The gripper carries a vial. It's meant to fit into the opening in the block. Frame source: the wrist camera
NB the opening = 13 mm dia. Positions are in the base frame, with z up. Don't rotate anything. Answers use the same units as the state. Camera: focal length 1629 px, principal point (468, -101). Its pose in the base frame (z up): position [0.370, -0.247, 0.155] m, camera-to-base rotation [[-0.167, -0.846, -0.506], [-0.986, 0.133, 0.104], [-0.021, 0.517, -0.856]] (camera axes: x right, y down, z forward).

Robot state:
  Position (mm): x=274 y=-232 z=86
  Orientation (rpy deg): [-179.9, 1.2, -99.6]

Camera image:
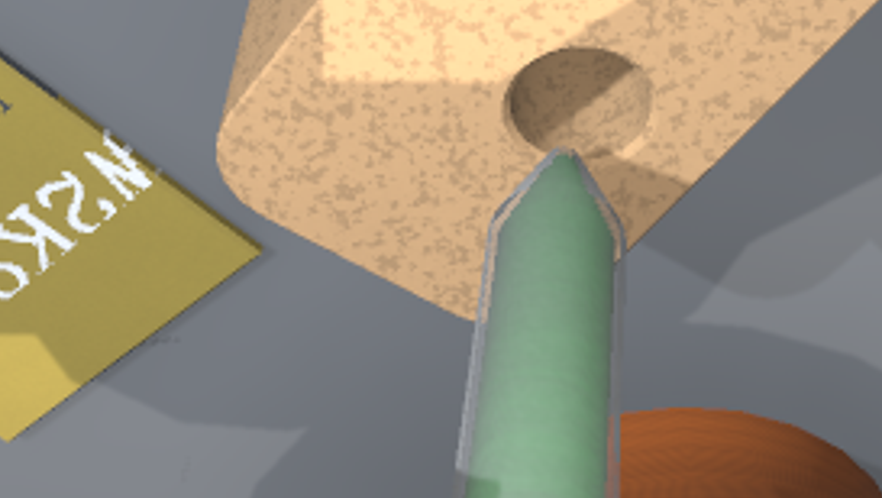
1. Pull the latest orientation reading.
[-179.9, 1.2, -99.6]
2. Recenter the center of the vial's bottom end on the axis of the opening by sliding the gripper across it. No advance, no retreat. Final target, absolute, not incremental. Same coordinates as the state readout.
x=277 y=-234 z=86
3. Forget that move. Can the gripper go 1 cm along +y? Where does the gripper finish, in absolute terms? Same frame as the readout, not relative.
x=274 y=-222 z=86
